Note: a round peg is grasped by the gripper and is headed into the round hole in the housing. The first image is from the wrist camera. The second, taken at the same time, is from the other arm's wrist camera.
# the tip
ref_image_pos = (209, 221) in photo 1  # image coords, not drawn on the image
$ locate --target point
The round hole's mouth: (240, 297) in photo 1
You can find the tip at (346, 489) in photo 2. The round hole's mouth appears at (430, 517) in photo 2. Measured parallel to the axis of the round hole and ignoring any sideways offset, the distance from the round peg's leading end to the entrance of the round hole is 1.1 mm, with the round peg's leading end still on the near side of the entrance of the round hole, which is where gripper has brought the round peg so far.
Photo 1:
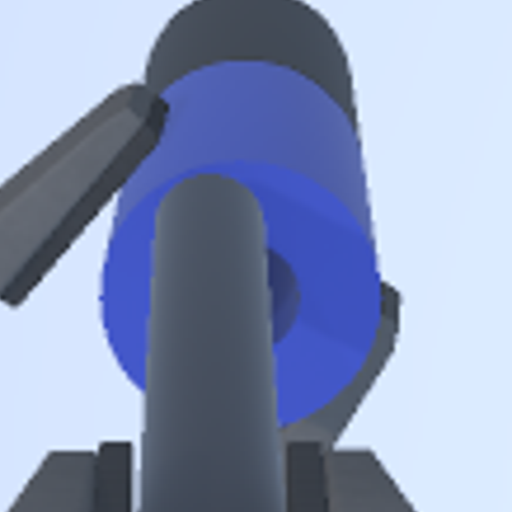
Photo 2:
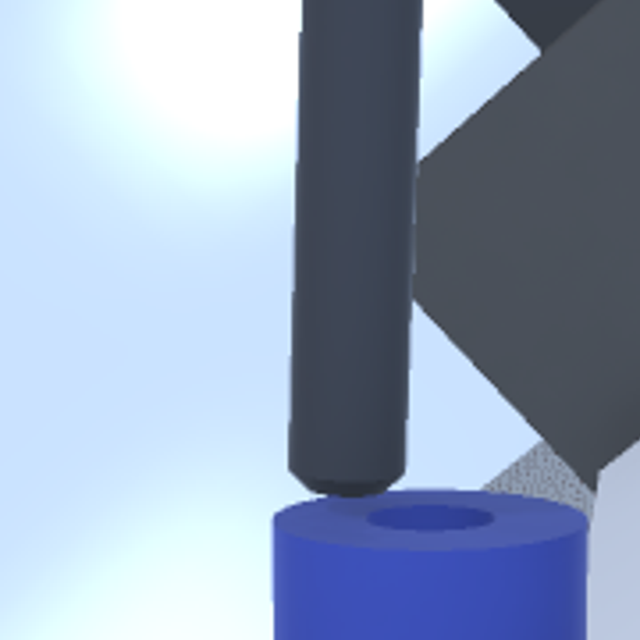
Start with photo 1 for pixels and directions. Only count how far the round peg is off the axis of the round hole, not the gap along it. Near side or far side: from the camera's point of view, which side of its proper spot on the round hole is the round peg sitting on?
Near side

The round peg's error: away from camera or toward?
Toward the camera.

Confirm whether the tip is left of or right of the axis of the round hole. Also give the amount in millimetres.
2.3 mm left

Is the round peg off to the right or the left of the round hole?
It's off to the left.

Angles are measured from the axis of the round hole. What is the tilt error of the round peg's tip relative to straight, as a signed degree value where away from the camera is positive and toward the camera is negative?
-2°

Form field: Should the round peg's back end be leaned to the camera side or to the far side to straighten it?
The back end should be leaned 2° to the camera side.
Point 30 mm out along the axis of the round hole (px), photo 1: (235, 449)
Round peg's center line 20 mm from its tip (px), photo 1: (209, 319)
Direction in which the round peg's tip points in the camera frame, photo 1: [0.00, -0.24, 0.97]
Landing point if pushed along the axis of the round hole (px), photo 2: (346, 508)
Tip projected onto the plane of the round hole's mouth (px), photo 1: (209, 217)

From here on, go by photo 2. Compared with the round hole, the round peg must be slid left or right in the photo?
Right

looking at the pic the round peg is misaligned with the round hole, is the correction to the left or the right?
to the right
